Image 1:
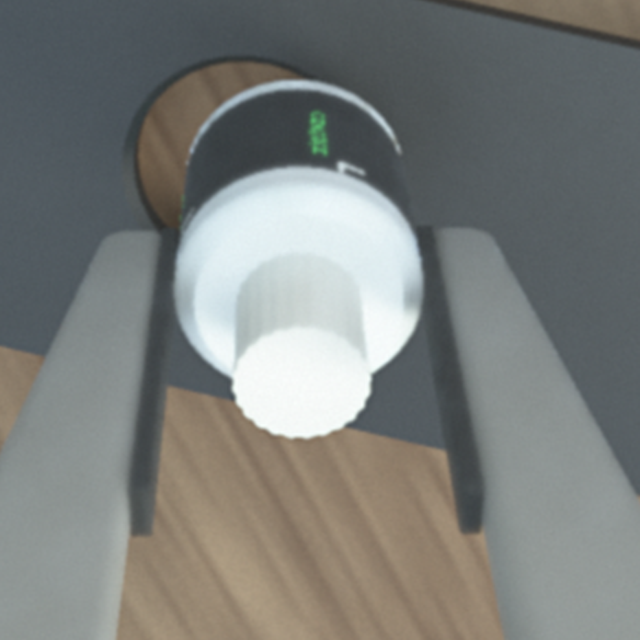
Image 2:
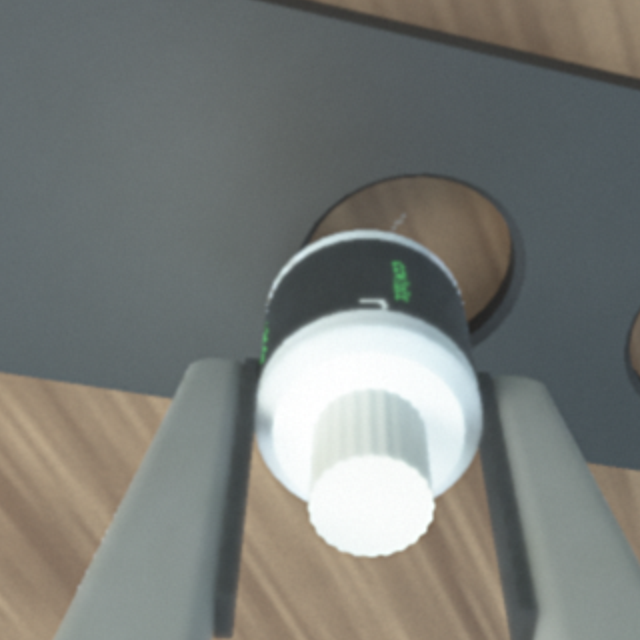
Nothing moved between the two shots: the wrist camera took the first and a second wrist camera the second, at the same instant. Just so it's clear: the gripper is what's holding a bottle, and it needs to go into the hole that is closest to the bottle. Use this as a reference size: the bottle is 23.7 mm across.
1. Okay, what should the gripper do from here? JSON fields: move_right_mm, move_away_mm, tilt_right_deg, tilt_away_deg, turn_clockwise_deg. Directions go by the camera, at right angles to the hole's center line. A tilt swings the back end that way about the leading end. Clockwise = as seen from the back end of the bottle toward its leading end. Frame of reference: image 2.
{"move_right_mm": 6.4, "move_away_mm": -0.8, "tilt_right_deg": 4, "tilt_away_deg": 8, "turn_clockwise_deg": 0}
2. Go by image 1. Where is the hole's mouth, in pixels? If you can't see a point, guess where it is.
[245, 176]
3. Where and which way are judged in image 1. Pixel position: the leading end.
[294, 170]
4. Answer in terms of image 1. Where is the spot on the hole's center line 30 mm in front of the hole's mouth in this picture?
[205, 296]
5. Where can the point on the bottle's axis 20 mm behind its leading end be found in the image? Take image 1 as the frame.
[297, 268]
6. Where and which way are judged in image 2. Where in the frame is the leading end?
[364, 312]
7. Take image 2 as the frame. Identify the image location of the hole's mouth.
[410, 277]
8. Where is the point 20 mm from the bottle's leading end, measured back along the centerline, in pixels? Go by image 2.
[367, 401]
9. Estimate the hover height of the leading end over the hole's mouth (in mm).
4.0
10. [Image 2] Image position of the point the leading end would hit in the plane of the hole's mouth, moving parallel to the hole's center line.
[360, 294]
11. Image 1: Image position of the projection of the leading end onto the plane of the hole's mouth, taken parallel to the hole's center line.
[297, 157]
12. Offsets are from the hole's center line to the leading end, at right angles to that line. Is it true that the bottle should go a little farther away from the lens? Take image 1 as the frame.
Yes
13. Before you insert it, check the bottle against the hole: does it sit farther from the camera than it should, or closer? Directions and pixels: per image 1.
Closer
